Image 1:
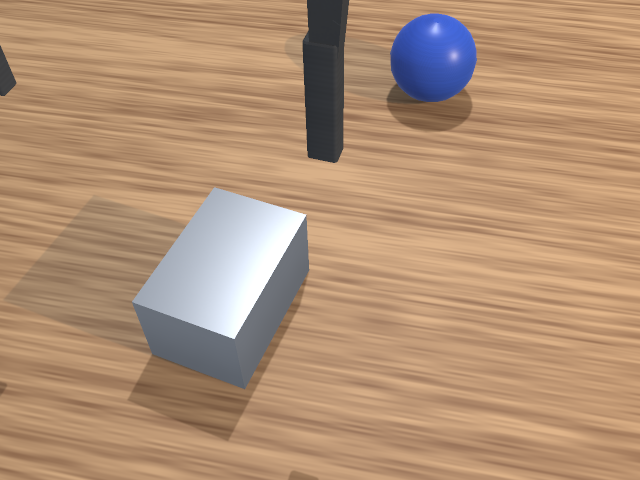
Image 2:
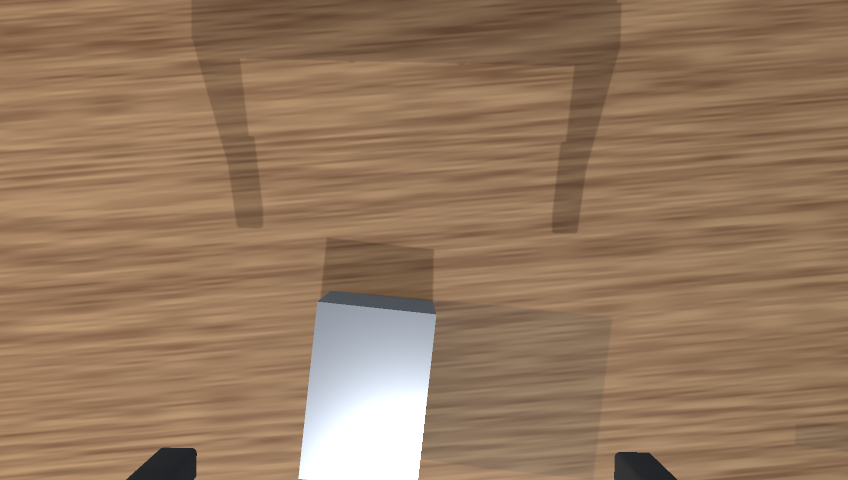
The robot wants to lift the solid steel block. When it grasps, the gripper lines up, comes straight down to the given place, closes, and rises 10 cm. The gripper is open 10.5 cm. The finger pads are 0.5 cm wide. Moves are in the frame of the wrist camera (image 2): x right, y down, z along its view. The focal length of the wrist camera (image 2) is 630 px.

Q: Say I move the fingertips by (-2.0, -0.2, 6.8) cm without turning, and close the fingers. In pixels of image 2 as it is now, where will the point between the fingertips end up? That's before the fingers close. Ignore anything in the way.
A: (356, 391)

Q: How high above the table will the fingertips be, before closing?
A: 3.4 cm

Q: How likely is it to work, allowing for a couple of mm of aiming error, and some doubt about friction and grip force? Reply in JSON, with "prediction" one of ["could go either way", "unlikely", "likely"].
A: {"prediction": "could go either way"}

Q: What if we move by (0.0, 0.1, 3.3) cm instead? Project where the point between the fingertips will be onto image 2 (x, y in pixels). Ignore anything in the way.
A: (409, 431)

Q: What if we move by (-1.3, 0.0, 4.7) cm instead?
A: (372, 414)
